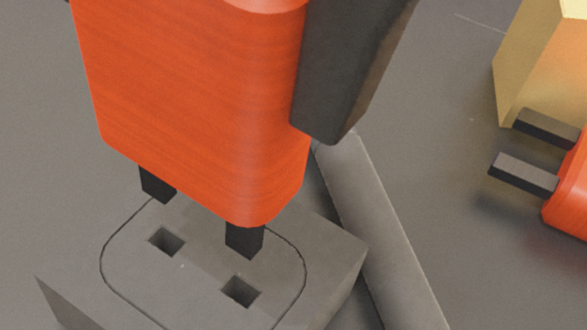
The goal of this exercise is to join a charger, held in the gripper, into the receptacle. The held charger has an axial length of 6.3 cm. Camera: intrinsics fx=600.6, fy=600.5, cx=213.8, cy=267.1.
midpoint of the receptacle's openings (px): (202,265)
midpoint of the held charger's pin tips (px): (200,219)
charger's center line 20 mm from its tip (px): (198,154)
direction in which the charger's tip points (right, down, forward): [0.00, 0.51, 0.86]
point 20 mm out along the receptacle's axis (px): (201,215)
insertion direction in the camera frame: [0.00, 0.51, 0.86]
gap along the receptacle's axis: 18.7 mm
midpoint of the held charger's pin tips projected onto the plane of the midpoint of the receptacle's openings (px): (201,265)
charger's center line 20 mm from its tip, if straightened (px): (198,154)

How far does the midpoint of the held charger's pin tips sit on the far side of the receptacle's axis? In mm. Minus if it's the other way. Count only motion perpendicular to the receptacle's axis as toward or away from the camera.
-0.2
